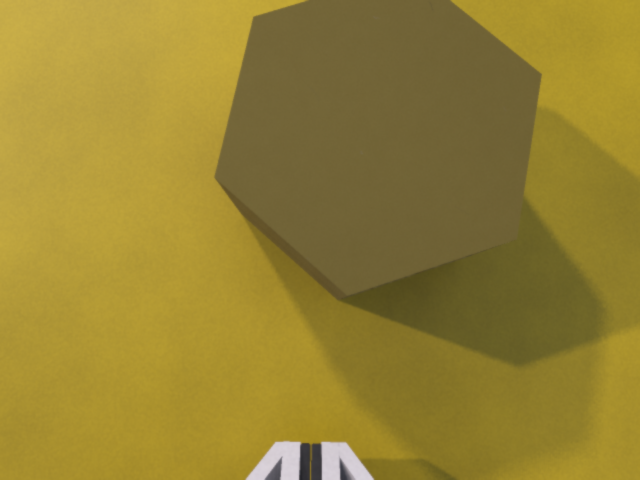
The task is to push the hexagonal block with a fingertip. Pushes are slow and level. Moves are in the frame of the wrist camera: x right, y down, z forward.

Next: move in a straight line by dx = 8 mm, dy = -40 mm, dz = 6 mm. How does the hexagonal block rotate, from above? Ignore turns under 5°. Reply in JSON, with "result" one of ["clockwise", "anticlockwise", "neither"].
{"result": "neither"}
